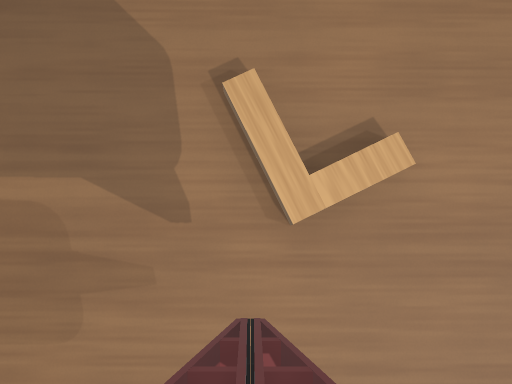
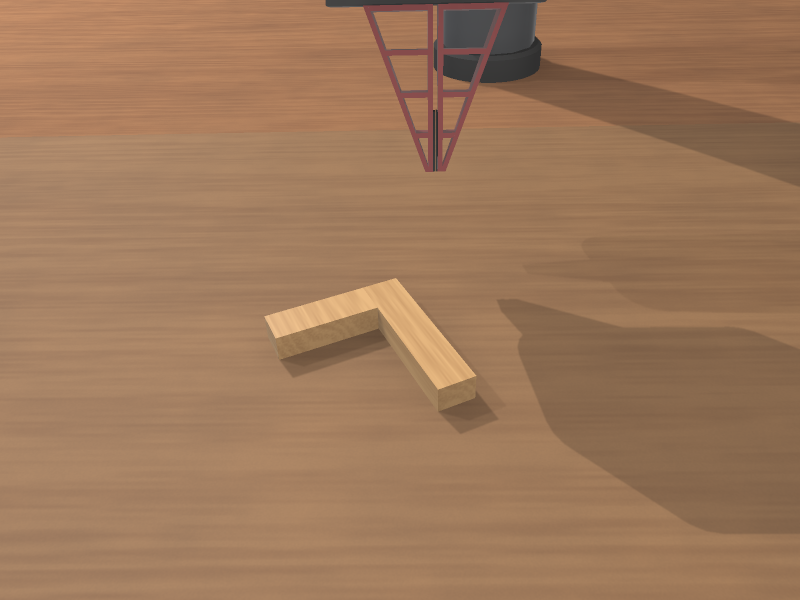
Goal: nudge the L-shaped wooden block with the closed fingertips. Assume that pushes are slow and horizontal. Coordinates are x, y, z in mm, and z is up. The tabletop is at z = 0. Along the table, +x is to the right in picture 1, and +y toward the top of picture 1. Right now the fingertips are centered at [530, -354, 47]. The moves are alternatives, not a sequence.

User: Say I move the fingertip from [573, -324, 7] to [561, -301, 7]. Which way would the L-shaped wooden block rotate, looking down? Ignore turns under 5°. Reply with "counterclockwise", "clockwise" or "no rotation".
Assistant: no rotation

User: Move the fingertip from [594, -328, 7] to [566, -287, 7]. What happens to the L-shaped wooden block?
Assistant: It slides, and turns counterclockwise by about 5° (seen from above).

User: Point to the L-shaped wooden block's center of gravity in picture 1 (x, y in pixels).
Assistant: [305, 156]

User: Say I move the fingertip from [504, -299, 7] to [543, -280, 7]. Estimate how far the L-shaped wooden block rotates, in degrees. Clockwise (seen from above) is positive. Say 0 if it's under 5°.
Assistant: 13

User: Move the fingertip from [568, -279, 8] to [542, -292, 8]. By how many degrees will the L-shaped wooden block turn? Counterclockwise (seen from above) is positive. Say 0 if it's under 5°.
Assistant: 0

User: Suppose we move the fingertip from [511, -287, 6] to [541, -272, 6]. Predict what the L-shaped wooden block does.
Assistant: It slides, and turns clockwise by about 20° (seen from above).

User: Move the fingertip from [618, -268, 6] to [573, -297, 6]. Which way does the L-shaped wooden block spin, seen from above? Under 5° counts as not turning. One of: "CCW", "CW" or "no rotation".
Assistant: CW

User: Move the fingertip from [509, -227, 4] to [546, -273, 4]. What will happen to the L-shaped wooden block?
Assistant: It slides along with almost no turn.

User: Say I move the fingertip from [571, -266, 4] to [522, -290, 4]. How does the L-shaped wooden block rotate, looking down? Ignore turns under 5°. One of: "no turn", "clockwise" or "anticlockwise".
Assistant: anticlockwise

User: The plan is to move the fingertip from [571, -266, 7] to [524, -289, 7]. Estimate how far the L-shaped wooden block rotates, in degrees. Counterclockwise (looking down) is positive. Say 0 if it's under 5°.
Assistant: 26

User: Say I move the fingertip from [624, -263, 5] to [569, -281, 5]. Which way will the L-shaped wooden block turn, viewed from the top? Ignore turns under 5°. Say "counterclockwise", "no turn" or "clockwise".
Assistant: no turn

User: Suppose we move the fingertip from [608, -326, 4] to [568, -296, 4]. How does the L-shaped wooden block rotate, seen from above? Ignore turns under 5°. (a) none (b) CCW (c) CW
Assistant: a
